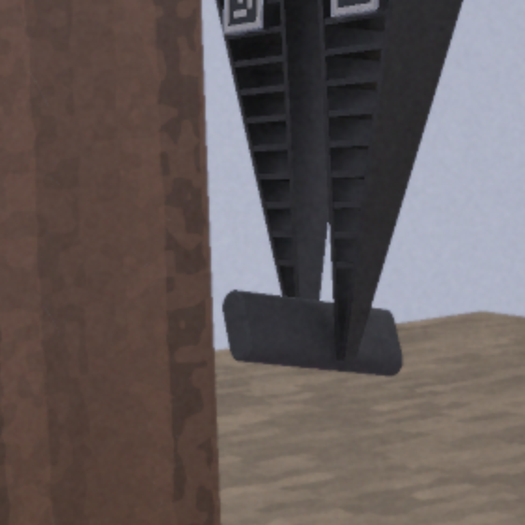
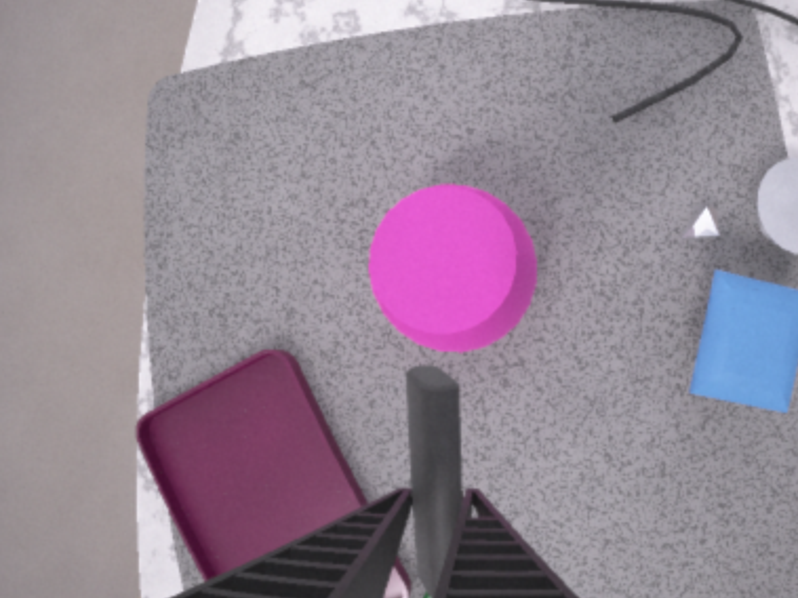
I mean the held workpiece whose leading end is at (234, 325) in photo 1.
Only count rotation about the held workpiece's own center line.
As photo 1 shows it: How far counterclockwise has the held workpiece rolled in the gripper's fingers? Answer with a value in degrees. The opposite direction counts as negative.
24
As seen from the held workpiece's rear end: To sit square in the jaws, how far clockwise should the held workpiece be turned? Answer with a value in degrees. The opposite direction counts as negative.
-24
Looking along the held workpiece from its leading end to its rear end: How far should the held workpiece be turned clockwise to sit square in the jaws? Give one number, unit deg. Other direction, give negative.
24
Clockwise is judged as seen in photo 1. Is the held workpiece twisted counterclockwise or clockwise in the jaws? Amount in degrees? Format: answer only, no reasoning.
counterclockwise, 24°
